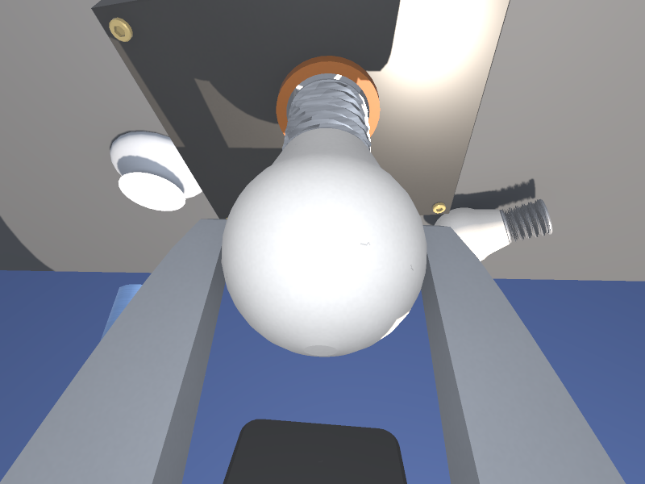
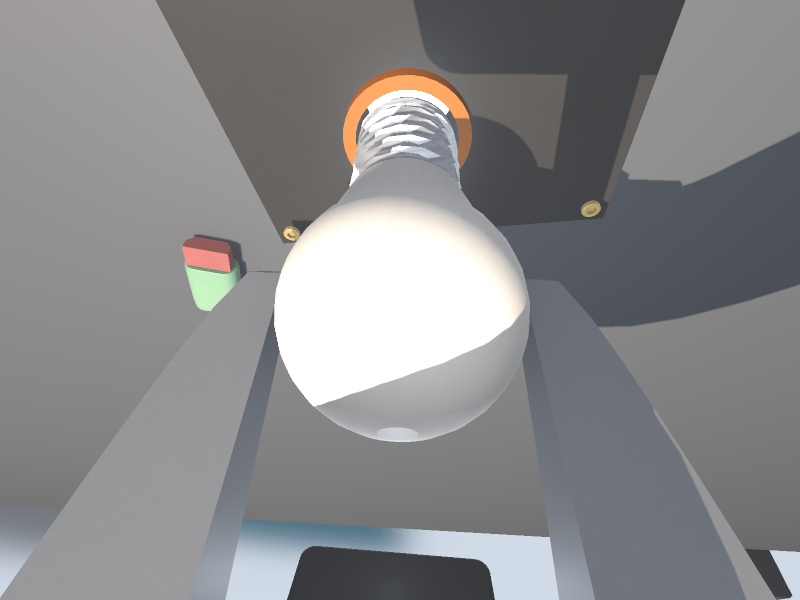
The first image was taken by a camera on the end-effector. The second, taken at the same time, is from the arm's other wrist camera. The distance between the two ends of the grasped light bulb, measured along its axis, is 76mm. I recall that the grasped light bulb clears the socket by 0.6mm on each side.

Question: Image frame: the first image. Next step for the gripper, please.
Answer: It's lined up and straight, so slide it straight in.
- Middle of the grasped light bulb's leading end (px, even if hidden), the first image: (327, 115)
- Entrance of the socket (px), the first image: (327, 115)
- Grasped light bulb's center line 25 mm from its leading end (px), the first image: (326, 166)
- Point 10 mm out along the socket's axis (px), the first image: (327, 134)
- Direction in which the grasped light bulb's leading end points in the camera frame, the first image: [0.04, -0.81, 0.59]
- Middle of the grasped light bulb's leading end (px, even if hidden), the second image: (406, 143)
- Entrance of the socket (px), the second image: (407, 142)
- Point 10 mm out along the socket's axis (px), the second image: (406, 165)
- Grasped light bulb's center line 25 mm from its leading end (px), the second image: (404, 206)
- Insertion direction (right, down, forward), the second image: [0.04, -0.81, 0.59]
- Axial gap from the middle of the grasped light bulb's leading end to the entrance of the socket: 0.2 mm
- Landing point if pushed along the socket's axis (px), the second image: (406, 142)
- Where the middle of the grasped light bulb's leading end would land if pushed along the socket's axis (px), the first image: (327, 115)
